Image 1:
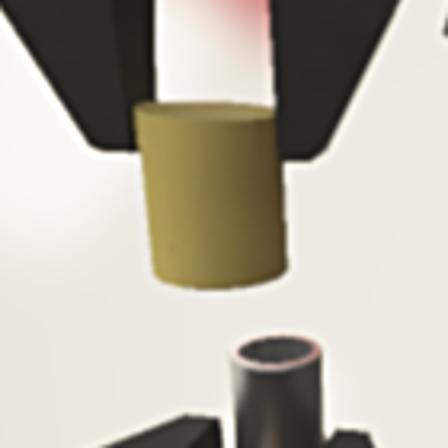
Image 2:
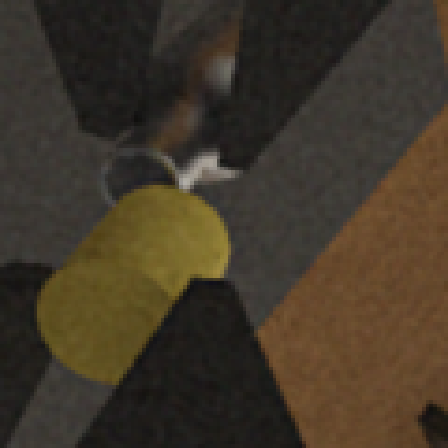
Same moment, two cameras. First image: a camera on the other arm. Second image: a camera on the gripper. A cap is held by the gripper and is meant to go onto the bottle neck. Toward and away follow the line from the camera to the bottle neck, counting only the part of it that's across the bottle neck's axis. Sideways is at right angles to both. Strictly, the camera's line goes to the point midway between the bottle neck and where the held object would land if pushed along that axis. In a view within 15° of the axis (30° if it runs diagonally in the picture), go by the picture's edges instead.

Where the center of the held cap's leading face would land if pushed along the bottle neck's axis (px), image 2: [189, 210]
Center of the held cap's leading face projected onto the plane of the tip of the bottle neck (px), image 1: [227, 338]
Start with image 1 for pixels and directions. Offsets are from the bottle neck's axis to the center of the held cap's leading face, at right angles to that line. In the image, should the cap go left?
No
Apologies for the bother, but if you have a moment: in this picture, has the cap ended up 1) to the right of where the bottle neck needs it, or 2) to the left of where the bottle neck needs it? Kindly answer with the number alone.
2
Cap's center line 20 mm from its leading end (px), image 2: [122, 305]
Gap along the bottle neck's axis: 11.5 mm
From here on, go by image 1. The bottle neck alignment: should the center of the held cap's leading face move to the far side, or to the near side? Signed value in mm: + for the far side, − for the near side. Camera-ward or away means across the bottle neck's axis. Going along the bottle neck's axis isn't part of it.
-5.9
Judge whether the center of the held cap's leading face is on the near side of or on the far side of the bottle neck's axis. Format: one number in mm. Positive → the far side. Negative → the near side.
+5.9
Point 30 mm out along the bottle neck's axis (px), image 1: [266, 161]
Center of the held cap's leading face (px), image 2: [167, 241]
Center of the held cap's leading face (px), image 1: [222, 270]
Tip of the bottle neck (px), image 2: [139, 184]
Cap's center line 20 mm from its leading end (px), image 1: [213, 142]
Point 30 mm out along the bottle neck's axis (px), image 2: [66, 269]
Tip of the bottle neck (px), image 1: [276, 349]
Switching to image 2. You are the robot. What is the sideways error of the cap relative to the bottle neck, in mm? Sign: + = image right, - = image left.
+9.2 mm
